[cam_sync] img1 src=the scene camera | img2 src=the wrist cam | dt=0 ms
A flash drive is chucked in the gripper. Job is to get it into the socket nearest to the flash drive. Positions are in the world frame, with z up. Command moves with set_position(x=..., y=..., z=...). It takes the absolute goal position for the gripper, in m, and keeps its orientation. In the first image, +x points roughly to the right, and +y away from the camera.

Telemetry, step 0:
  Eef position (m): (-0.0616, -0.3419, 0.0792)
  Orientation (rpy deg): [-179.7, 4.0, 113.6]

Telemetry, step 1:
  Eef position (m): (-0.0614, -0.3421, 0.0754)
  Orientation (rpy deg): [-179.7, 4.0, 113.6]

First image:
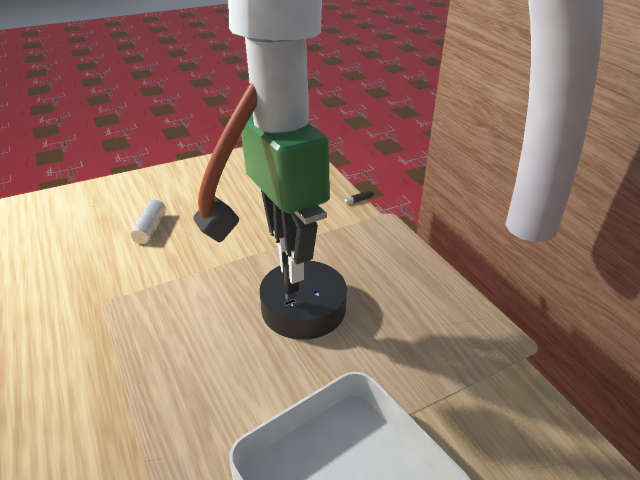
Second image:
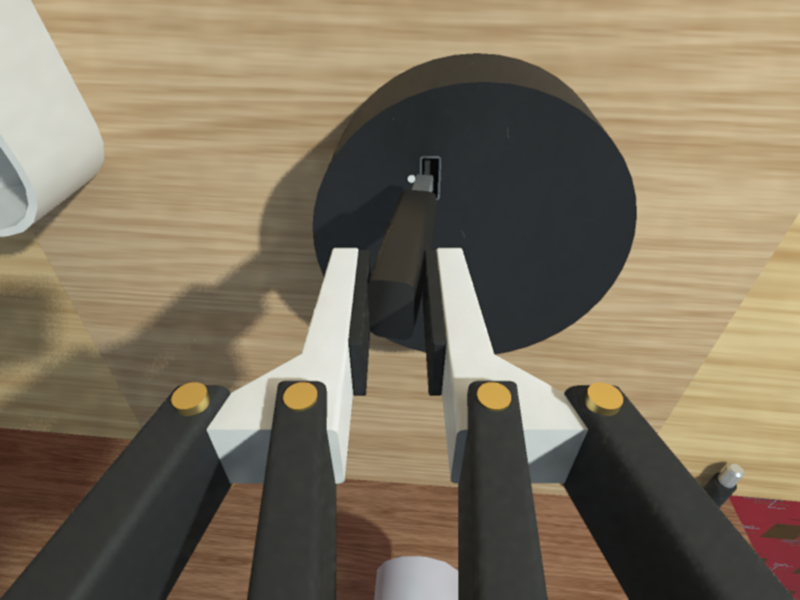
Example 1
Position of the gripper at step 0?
(-0.0616, -0.3419, 0.0792)
